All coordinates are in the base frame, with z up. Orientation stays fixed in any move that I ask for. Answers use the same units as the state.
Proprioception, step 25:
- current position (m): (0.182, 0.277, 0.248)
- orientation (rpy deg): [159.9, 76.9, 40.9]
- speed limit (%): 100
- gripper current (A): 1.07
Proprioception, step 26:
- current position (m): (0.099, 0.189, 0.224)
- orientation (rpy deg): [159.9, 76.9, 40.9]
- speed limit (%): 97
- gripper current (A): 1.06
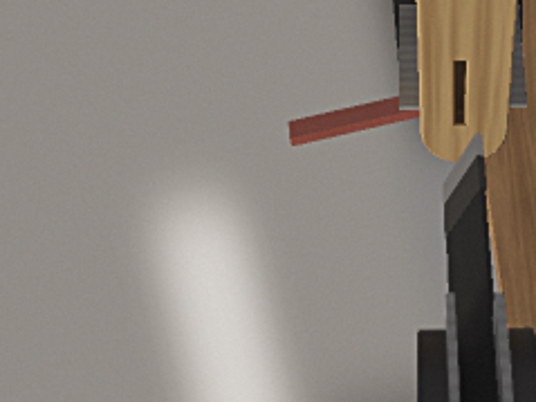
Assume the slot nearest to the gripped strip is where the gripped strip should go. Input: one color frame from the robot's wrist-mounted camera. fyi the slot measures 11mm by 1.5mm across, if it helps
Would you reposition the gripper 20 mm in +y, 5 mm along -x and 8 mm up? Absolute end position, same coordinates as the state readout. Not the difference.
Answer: (0.094, 0.209, 0.232)
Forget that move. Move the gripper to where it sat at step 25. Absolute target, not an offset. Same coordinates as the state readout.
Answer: (0.182, 0.277, 0.248)
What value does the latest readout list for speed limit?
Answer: 97%
